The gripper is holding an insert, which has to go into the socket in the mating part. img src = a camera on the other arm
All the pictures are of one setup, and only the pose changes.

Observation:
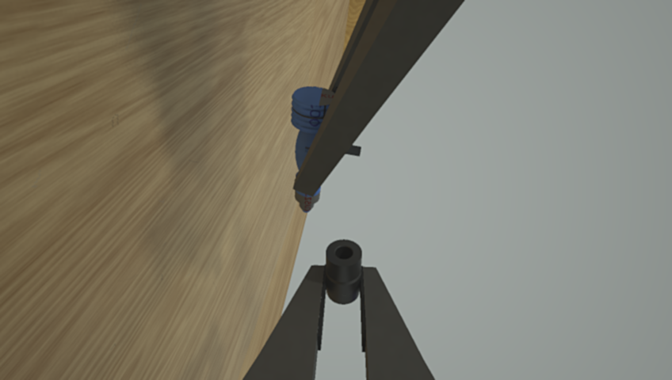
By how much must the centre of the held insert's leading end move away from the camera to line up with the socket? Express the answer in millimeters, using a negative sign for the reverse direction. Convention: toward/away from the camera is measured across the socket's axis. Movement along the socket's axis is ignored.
-22
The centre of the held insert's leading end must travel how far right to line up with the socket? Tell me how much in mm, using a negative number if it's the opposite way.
14
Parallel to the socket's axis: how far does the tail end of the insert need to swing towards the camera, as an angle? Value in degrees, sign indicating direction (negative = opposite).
-5
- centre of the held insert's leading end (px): (306, 210)
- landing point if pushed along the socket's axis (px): (306, 215)

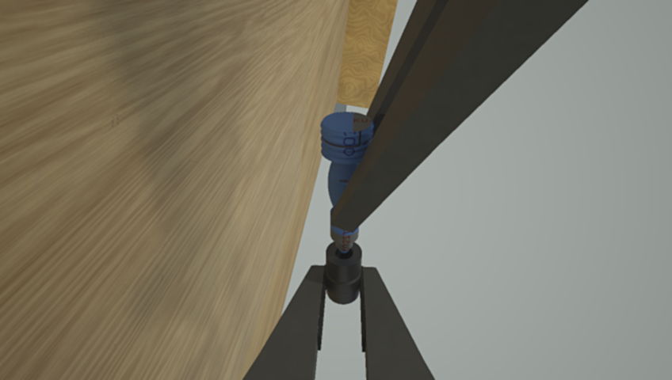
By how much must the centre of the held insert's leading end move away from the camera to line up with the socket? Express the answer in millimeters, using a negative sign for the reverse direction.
0
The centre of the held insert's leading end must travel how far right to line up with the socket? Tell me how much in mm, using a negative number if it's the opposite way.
0
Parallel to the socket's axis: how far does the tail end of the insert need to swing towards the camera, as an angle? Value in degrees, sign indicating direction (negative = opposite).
0
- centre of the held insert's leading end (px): (343, 249)
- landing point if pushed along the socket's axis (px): (343, 252)

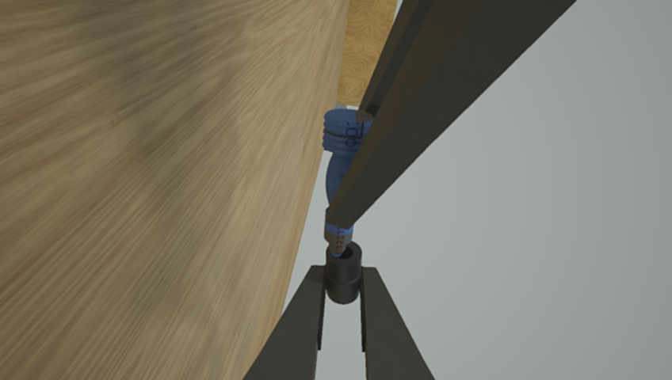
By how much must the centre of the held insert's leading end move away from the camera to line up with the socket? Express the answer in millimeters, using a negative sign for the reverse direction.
3
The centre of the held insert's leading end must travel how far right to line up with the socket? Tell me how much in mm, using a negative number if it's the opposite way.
3
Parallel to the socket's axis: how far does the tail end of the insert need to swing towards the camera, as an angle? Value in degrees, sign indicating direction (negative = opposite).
7
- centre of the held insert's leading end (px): (336, 253)
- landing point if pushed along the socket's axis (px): (336, 257)

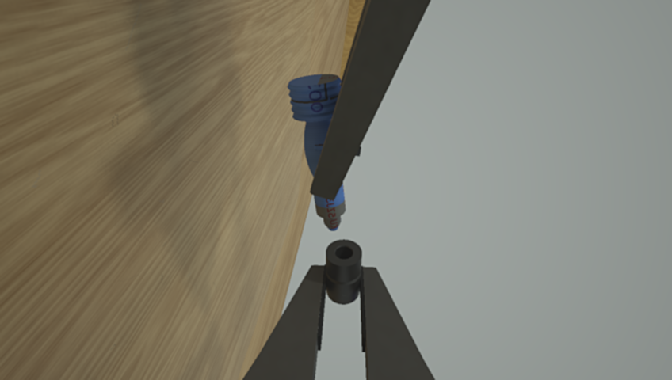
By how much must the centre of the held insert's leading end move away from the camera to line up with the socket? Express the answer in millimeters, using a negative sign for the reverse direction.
0
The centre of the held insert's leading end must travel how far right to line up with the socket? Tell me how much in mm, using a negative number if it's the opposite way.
4
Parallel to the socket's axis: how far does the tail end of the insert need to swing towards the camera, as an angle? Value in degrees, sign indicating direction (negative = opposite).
6
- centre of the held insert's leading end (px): (333, 228)
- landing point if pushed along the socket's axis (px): (333, 251)

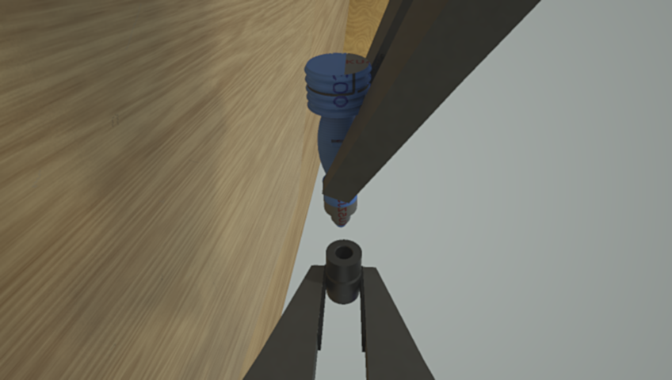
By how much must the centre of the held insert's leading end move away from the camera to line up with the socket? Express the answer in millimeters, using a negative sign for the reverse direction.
7
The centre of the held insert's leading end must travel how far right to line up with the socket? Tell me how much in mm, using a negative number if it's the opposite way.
1
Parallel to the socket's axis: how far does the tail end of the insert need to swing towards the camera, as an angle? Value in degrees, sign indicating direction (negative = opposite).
-4
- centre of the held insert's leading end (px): (340, 224)
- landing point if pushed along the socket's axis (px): (340, 266)

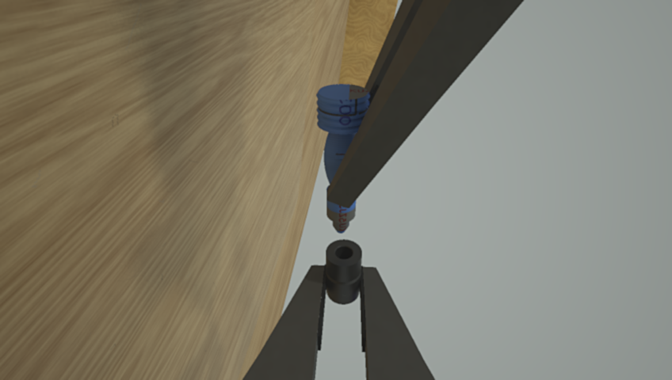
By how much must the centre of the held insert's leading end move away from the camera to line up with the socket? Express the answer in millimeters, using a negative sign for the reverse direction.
-3
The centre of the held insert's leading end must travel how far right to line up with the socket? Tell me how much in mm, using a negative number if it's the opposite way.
1
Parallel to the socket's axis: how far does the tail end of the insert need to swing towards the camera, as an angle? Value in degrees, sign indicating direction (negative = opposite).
2
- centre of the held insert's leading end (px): (340, 230)
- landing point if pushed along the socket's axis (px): (340, 246)

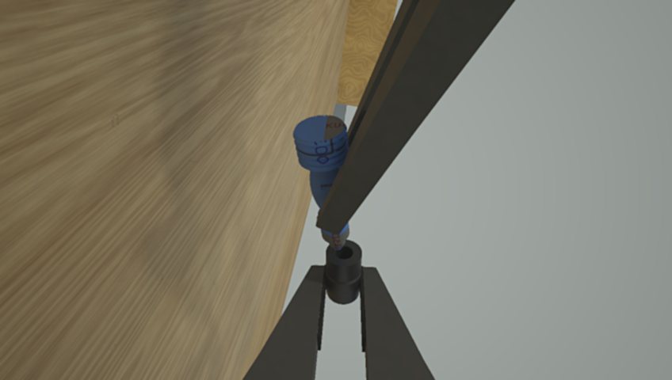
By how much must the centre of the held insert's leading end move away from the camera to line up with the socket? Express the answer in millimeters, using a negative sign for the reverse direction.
-1
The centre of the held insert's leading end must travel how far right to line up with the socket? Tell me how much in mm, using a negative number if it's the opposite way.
2
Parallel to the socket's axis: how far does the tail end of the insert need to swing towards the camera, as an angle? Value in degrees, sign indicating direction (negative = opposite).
-5
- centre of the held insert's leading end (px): (337, 246)
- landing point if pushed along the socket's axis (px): (337, 249)

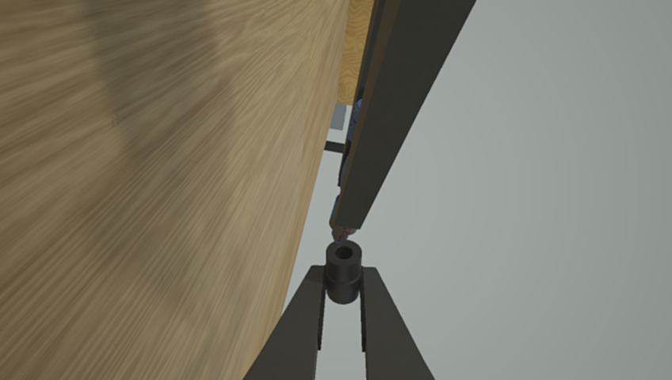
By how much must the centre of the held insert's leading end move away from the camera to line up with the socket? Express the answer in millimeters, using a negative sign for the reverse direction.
1
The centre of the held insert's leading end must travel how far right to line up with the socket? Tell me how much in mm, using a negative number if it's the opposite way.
2
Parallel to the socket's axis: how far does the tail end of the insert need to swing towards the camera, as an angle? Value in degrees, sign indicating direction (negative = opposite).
-1
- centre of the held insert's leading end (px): (337, 240)
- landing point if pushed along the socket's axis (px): (337, 253)
